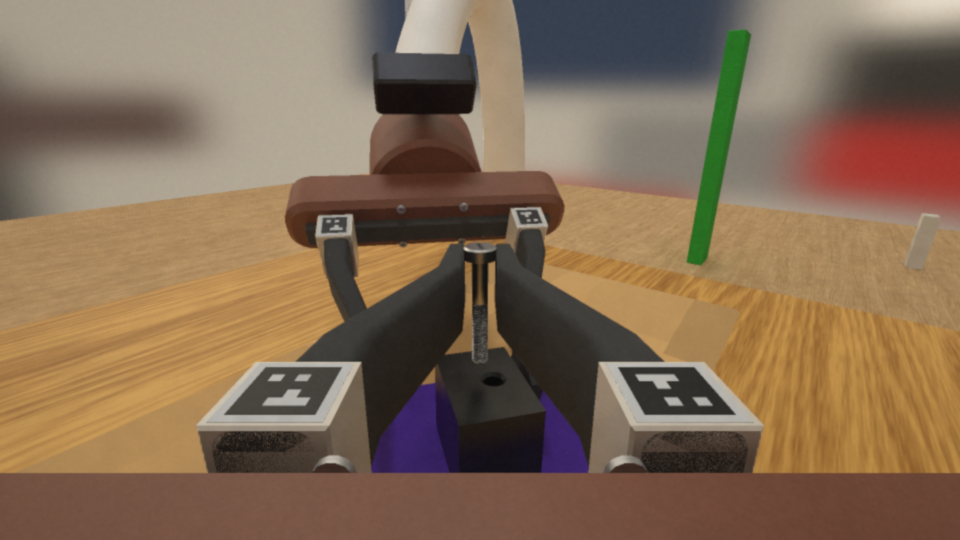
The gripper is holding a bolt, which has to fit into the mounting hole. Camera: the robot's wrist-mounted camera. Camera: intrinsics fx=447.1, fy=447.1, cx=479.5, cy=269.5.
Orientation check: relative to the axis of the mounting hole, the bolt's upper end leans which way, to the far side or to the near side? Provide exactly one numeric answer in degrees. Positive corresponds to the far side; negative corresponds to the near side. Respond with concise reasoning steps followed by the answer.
If it were straight, the bolt would be seen about 59° from end-on
It's seen about 60° from end-on
Its upper end leans 60 - 59 = 1° to the far side, so its leading end points to the near side
Final answer: 1
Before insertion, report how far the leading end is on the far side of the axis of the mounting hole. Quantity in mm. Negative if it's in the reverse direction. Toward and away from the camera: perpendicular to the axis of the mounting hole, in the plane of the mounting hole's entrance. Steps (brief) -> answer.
Leading end at (479, 359), mounting hole at (493, 379)
Gap along the axis ≈ 7.5 mm
Pushed straight in, it lands at (479, 377)
Its miss has a component of 1.5 px to the far side
Scale that way ≈ 1.5 px/mm
Offset = 1.5 / 1.5 = 1.0 mm
Final answer: 1.0
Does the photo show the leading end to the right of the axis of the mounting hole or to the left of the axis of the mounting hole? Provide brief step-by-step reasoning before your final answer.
Leading end at (479, 359), mounting hole at (493, 379)
Gap along the axis ≈ 7.5 mm
Pushed straight in, it lands at (479, 377)
Its miss has a component of 13.8 px left
Scale that way ≈ 2.65 px/mm
Offset = 13.8 / 2.65 = 5.2 mm
Final answer: Left
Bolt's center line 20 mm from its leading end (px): (479, 310)
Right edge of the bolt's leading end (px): (487, 360)
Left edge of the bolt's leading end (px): (472, 359)
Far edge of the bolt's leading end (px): (480, 356)
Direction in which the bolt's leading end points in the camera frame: [0.00, 0.95, 0.32]
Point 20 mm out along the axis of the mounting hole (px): (494, 331)
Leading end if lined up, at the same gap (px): (493, 361)
